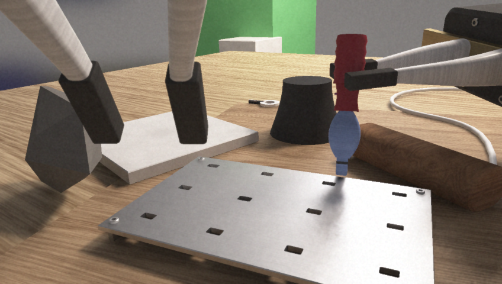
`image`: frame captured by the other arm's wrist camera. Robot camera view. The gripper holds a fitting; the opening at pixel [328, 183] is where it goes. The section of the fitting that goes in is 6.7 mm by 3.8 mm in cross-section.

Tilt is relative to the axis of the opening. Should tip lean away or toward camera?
away
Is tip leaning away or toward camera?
toward
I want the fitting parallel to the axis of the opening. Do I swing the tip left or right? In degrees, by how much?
right, 1 deg
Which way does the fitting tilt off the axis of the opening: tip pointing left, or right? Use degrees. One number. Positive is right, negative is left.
-1
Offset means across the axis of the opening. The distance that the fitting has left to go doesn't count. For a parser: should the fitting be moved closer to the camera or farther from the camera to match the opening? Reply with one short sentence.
It should be moved closer to the camera.
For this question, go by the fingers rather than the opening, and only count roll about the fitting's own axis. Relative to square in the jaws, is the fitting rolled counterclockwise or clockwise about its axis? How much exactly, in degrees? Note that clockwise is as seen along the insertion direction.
Hard to tell from this view: somewhere between 30 deg clockwise and 10 deg counterclockwise. I'd look again from closer, or from another side.
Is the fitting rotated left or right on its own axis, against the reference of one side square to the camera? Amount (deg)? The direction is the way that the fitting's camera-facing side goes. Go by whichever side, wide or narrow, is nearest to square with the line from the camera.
Unclear from this view: somewhere between 23 deg left and 18 deg right. A closer look or another angle would help.
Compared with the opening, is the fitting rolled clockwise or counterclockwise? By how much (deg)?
Can't tell exactly from this view: somewhere between 2 deg clockwise and 38 deg counterclockwise. A closer look or another angle would help.
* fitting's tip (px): [341, 174]
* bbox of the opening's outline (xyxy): [321, 180, 336, 186]
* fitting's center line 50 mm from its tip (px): [347, 90]
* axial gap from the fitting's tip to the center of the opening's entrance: 1 mm
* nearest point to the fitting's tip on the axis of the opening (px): [328, 181]
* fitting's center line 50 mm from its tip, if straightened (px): [345, 92]
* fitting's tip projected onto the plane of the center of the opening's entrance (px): [341, 176]
